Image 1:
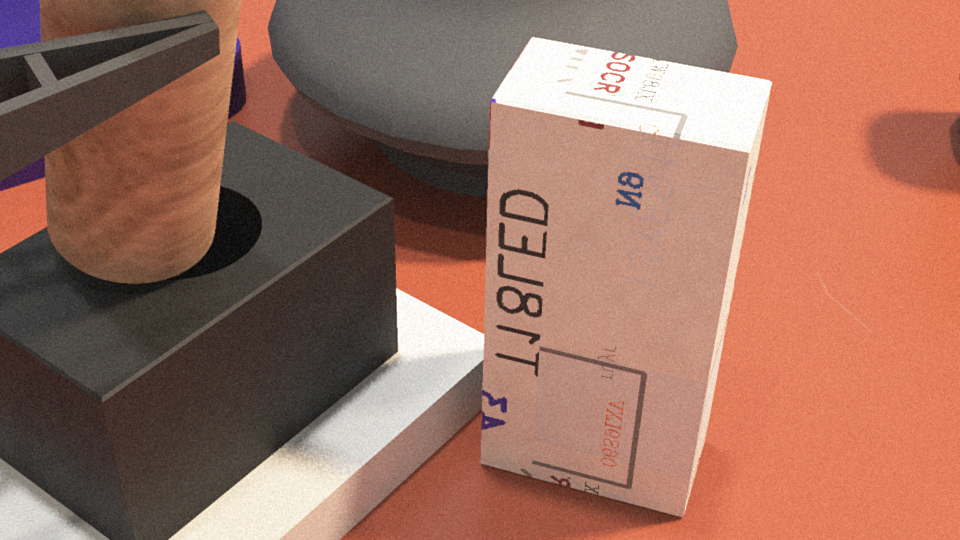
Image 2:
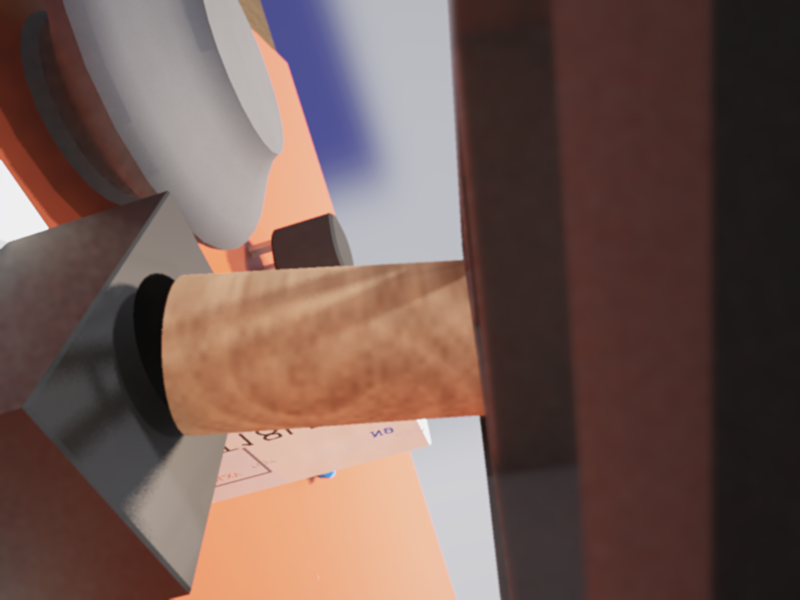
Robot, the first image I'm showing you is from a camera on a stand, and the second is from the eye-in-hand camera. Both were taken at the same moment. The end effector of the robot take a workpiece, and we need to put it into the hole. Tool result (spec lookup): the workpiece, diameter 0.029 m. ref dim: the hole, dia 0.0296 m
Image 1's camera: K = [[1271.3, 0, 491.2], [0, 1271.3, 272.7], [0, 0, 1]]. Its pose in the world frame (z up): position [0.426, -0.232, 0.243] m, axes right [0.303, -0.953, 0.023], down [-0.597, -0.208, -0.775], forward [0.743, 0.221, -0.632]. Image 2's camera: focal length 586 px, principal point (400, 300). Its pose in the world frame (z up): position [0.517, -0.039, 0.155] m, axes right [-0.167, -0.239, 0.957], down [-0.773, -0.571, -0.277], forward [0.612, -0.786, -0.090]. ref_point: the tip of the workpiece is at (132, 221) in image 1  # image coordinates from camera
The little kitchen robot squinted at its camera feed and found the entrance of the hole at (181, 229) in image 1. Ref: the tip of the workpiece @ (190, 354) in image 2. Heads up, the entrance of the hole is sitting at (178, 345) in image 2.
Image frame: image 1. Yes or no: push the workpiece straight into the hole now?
No. Swing the workpiece's rear end 9° left and 12° to the far side, pivoting on its tip. Shift the workpiece 8.2 mm right and 3.0 mm to the far side. Then slide it straight in.
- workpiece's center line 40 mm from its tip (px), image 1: (139, 47)
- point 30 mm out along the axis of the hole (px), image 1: (158, 88)
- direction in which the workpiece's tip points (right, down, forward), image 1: [-0.23, 0.64, 0.73]
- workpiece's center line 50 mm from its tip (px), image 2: (462, 337)
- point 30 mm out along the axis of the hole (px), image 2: (322, 302)
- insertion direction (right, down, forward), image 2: [-0.96, 0.28, 0.09]
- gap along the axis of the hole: 5.7 mm
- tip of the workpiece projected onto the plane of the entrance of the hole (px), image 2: (161, 363)
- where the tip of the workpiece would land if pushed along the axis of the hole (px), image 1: (137, 246)
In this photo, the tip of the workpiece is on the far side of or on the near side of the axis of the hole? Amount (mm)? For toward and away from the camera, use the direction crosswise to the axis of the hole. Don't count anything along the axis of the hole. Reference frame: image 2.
near side, 8.4 mm
